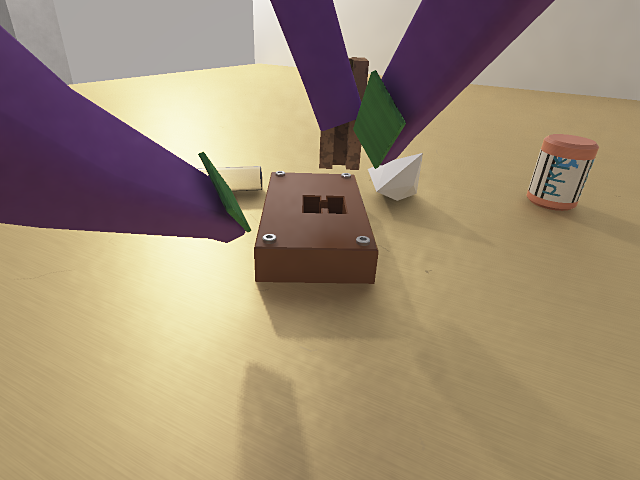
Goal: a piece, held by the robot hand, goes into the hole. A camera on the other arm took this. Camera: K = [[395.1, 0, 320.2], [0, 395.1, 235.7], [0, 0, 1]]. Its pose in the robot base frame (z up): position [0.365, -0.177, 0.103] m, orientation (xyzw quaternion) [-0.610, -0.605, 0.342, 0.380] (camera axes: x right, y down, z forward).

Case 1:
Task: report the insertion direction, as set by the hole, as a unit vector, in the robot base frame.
[0.00, 0.00, -1.00]
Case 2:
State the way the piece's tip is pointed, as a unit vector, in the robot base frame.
[0.00, 0.00, -1.00]
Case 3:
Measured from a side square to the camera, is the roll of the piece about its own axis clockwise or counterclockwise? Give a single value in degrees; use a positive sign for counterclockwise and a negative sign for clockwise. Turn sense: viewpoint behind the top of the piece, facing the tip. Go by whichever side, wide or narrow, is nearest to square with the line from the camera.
3
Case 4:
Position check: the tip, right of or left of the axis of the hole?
right
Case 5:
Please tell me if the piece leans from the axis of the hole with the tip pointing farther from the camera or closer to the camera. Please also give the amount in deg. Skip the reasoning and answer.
0°
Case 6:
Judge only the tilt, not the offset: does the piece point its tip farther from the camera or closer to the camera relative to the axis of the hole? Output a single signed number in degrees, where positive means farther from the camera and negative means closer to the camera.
0
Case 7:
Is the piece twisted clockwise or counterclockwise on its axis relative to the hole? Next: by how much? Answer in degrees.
2° clockwise
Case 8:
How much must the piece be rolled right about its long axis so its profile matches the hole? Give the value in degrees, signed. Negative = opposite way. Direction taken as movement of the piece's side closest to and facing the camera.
2
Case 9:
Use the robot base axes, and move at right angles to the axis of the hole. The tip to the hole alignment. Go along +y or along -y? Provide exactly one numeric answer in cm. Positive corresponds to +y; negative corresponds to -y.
-0.54
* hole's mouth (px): (324, 204)
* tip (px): (338, 163)
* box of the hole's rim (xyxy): [303, 195, 346, 213]
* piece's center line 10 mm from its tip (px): (339, 141)
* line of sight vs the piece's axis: 72°
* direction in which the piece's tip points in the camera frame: [-0.04, 0.88, 0.48]
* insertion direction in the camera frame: [-0.04, 0.88, 0.48]
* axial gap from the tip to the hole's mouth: 2.04 cm
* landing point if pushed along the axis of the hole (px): (335, 204)
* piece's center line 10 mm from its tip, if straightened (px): (339, 141)
